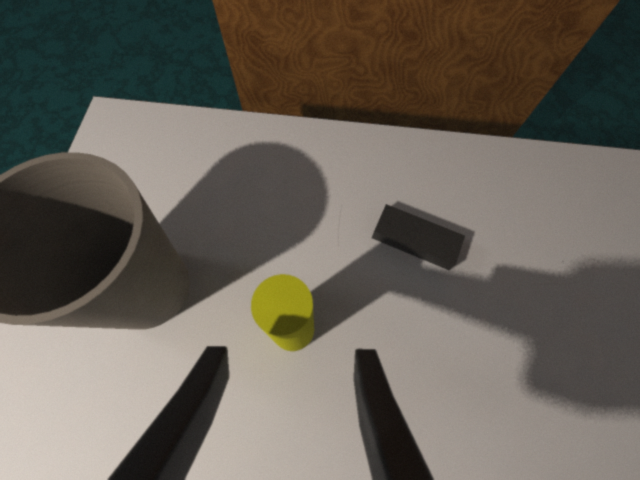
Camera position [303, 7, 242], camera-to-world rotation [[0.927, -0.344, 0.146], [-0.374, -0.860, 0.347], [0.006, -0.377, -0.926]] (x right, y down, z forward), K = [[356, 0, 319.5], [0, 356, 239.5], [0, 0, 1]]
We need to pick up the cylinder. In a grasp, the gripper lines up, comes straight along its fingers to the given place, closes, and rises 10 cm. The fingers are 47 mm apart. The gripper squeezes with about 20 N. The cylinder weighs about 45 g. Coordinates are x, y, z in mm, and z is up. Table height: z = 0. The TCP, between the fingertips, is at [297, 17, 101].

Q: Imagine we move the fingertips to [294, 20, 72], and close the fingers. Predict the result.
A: The fingers miss it, and close on air.

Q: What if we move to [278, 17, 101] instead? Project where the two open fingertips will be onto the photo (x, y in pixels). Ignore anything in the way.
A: [179, 383] and [307, 385]

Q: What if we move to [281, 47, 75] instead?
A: [189, 317] and [290, 318]

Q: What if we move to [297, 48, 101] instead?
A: [206, 287] and [322, 289]

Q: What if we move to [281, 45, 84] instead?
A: [185, 317] and [292, 319]
